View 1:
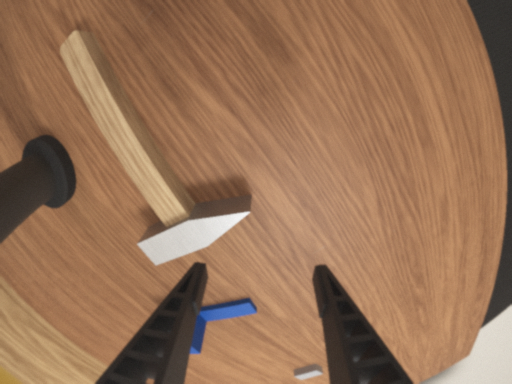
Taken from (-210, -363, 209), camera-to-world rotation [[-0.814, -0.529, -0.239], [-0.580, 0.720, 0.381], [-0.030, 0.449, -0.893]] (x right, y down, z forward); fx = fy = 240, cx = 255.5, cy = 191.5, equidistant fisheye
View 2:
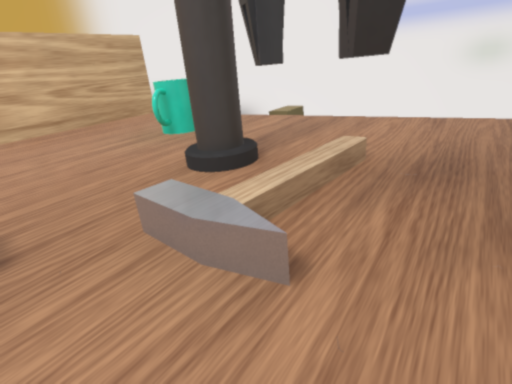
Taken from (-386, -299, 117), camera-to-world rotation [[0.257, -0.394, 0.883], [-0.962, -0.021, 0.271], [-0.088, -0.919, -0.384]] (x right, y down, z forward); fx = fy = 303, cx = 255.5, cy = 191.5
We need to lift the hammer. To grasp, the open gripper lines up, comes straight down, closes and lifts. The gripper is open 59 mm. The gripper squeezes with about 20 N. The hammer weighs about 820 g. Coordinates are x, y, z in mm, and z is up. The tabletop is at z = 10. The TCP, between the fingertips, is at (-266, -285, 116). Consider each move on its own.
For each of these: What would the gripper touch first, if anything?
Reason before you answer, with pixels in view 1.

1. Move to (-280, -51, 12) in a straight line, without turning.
Path of the gripper's tip: (260, 272) to (176, 309)
Height above the table: 106 mm to 2 mm
After 240 mm, a finger hits the stepped block at (193, 348).
Answer: The stepped block

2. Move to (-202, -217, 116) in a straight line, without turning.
Path of the gripper's tip: (260, 272) to (124, 279)
Height above the table: 106 mm to 106 mm
Nothing is in the way.
Answer: Nothing

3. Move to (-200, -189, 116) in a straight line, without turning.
Path of the gripper's tip: (260, 272) to (115, 296)
Height above the table: 106 mm to 106 mm
Nothing is in the way.
Answer: Nothing
